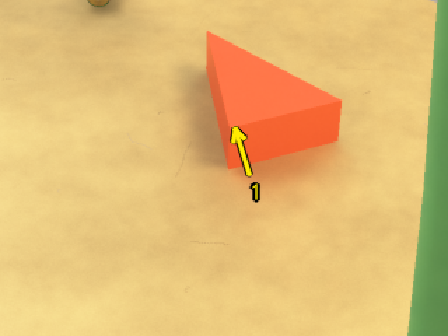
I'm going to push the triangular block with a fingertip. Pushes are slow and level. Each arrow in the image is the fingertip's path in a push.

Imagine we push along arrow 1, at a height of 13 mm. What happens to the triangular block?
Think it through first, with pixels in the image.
The push goes from [249, 174] to [235, 129].
In the image, it goes mostly up.
The center of mass is at [257, 104].
The push's line passes left of the center of mass.
Pushing up, left of the center of mass, turns it clockwise.
Answer: It slides, and turns clockwise by about 15° (seen from above).
